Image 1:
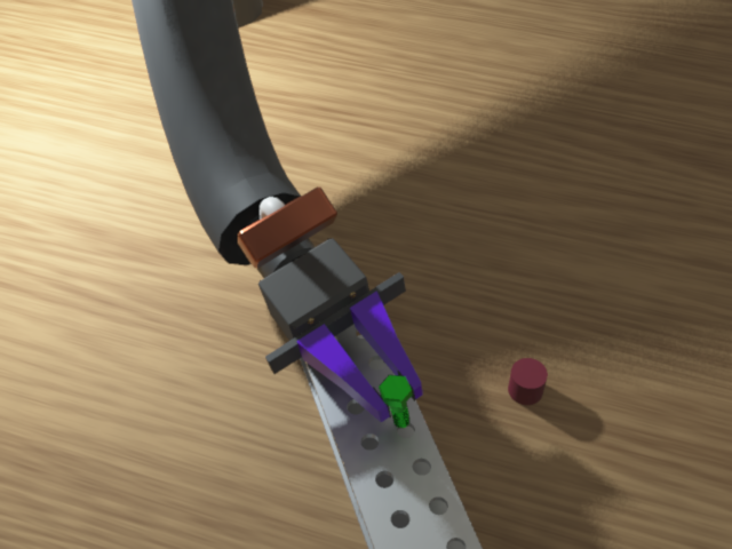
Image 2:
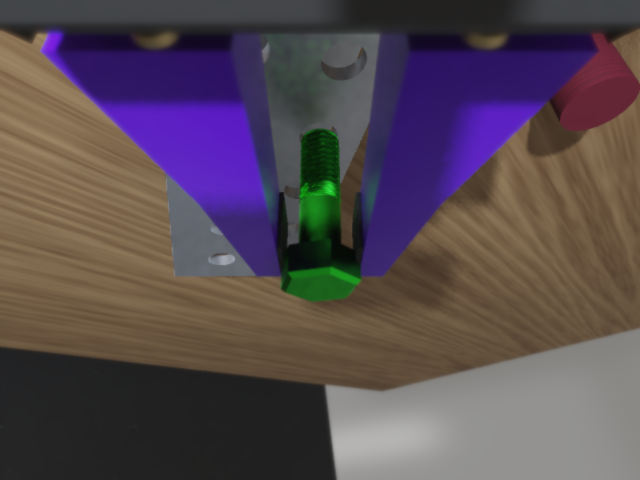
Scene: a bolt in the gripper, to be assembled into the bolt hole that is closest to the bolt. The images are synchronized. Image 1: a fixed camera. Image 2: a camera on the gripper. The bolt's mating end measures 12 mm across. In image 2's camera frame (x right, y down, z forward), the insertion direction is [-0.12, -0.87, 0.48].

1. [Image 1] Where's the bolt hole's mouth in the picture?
[405, 430]
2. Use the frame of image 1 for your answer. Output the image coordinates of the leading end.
[401, 420]
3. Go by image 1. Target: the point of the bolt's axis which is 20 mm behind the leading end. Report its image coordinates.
[399, 407]
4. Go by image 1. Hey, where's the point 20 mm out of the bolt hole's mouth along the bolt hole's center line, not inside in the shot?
[406, 415]
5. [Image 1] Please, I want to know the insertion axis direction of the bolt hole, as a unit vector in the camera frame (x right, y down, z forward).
[0.02, 0.63, 0.78]
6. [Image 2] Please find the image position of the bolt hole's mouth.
[318, 136]
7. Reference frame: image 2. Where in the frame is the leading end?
[320, 140]
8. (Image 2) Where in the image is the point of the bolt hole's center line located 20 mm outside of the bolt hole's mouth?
[326, 186]
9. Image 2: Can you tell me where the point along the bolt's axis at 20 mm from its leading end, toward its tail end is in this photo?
[320, 194]
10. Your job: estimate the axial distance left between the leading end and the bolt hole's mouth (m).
0.006 m
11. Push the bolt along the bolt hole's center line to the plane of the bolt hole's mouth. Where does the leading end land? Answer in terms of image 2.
[317, 126]
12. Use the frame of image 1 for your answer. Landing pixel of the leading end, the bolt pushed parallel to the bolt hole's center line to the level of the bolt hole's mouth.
[401, 425]
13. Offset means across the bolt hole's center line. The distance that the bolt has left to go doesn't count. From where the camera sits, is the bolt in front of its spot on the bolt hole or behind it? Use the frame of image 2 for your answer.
in front
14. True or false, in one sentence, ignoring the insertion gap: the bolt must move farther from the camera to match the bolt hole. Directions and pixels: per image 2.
True, it must move farther from the camera.
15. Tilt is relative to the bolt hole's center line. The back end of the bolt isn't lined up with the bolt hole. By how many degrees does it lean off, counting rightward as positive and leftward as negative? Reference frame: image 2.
-7°
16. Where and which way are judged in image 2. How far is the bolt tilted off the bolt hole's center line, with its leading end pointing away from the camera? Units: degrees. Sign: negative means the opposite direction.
1
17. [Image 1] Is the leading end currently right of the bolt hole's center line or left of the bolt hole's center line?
Left
